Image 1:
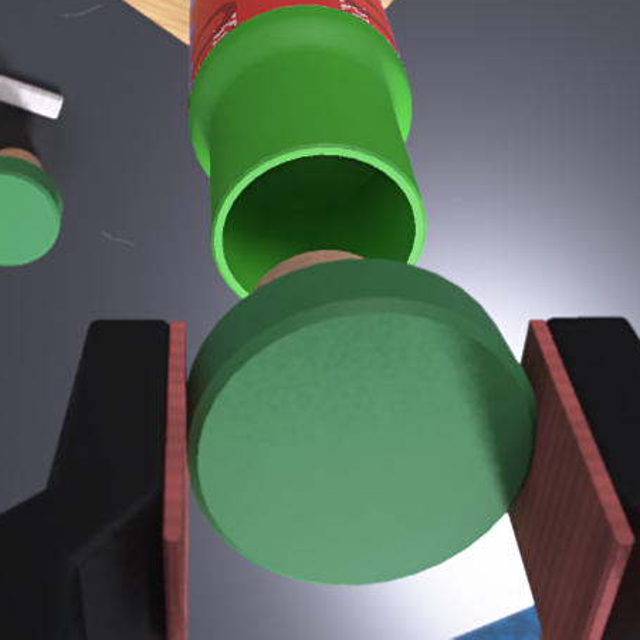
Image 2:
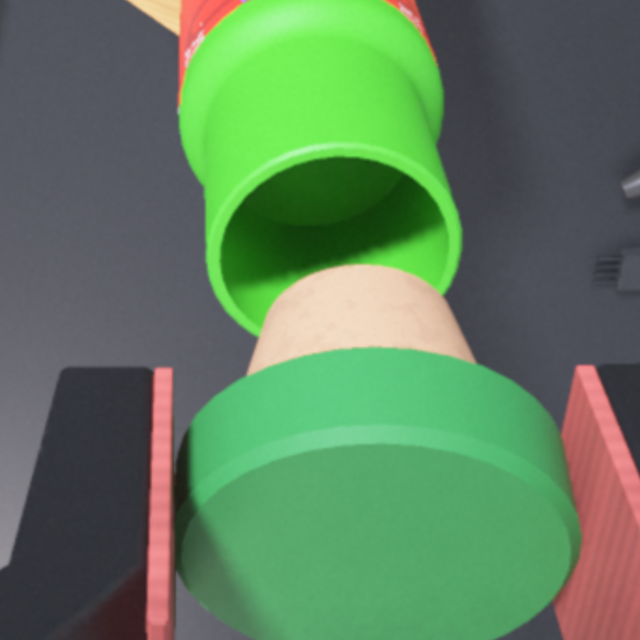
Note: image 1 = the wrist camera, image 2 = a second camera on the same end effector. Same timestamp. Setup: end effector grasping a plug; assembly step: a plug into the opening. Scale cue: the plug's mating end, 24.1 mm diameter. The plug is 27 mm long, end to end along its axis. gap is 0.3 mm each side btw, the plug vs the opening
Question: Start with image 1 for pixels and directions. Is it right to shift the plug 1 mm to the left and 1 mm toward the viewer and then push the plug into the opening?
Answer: Not yet. That move goes the wrong way. Tilt the plug's back end 4° to the left and 8° away from the viewer, pivoting on its leading end. Shift the plug 1 mm to the right and 1 mm toward the viewer. Then guide it straight in.
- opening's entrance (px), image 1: [317, 238]
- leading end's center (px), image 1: [321, 321]
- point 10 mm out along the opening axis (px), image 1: [325, 284]
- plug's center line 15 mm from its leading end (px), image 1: [342, 390]
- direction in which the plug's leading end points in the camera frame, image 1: [0.01, -0.46, 0.89]
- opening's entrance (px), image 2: [333, 256]
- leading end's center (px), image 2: [357, 334]
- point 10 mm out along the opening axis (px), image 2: [342, 309]
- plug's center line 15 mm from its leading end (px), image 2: [364, 452]
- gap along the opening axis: 16 mm
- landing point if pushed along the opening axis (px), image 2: [342, 247]
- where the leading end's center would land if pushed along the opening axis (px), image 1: [310, 245]
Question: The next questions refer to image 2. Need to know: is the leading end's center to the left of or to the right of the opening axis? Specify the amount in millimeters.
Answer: right, 1 mm
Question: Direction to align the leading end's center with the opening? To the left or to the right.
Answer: left
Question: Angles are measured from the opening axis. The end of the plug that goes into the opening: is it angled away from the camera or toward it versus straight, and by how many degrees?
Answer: Toward the camera, 8°
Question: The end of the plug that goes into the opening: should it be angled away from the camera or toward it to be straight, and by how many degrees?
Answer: Away from the camera, 8°
